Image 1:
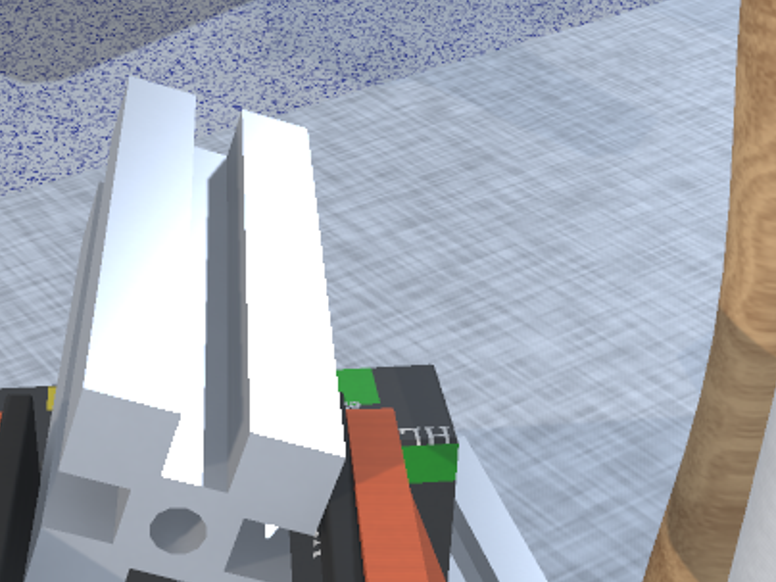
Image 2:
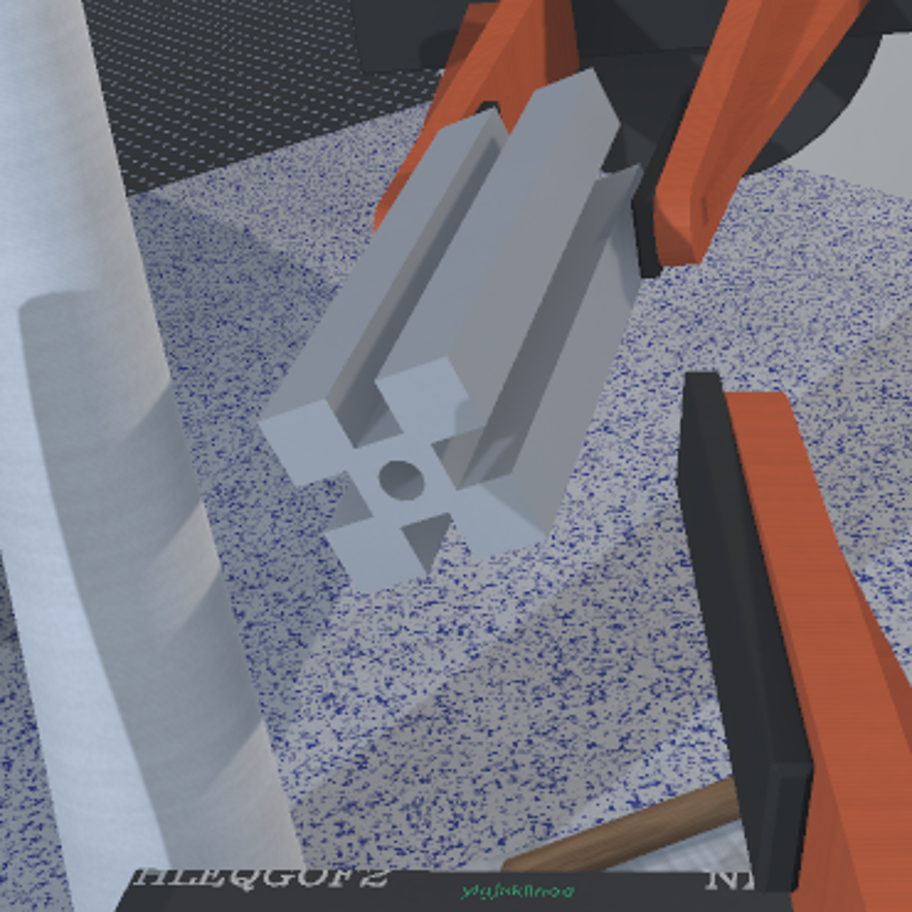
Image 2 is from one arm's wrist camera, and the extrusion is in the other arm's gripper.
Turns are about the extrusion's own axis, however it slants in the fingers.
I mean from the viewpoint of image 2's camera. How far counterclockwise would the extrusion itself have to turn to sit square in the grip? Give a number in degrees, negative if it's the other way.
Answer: -18
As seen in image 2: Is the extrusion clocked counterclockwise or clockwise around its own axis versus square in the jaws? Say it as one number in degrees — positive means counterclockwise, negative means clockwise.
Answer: 18
